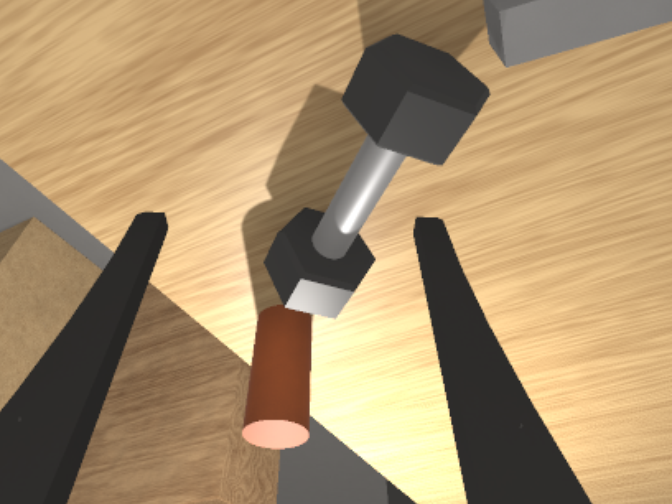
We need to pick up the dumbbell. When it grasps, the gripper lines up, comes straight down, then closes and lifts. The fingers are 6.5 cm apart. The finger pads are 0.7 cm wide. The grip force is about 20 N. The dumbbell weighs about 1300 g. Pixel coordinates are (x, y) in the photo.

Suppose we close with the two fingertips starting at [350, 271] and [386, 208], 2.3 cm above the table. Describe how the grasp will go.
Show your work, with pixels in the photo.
Way in: a finger hits the dumbbell at [348, 300].
Answer: A finger hits the dumbbell on the way in.
